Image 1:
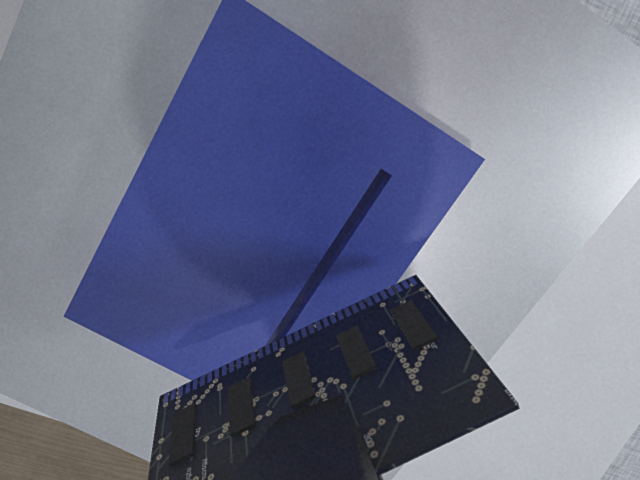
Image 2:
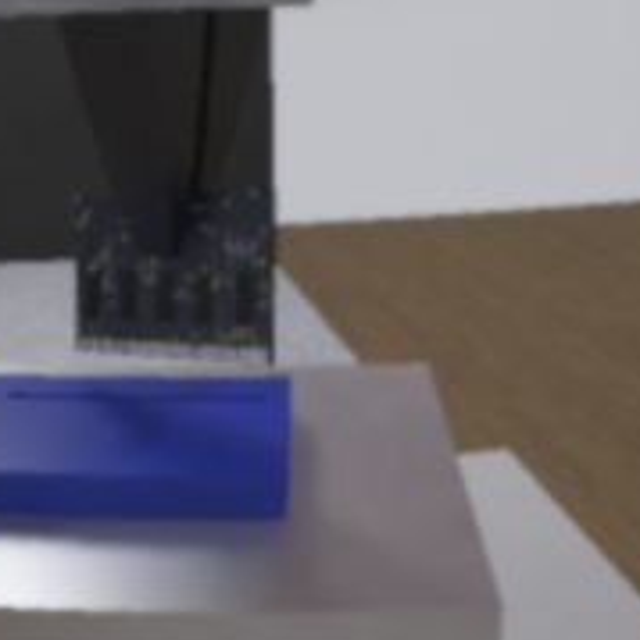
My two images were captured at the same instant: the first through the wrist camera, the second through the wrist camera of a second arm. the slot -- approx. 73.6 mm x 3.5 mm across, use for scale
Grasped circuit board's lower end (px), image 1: [289, 336]
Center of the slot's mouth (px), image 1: [311, 286]
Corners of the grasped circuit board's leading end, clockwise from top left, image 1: [164, 392], [410, 276], [412, 281], [168, 396]
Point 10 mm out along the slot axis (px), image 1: [310, 302]
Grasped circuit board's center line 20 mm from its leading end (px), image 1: [302, 391]
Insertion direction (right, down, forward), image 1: [-0.01, -0.30, 0.95]
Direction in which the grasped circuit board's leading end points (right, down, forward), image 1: [-0.20, -0.41, 0.89]
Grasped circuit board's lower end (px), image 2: [168, 358]
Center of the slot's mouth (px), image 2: [133, 398]
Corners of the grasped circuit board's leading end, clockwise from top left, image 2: [79, 351], [83, 351], [270, 364], [267, 365]
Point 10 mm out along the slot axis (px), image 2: [132, 364]
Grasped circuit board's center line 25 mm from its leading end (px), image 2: [168, 268]
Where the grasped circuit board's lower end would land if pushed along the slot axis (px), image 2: [170, 398]
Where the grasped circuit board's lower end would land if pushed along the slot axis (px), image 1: [291, 315]
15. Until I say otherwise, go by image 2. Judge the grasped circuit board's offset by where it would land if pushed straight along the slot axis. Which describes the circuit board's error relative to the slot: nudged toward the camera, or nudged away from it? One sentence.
It's nudged toward the camera.
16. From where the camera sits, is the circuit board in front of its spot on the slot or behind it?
in front
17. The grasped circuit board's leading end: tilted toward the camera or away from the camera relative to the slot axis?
Toward
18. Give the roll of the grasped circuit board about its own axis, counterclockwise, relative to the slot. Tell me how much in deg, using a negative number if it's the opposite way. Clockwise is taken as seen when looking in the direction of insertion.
-35
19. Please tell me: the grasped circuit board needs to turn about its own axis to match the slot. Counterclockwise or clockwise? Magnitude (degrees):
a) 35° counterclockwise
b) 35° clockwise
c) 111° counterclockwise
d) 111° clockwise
a
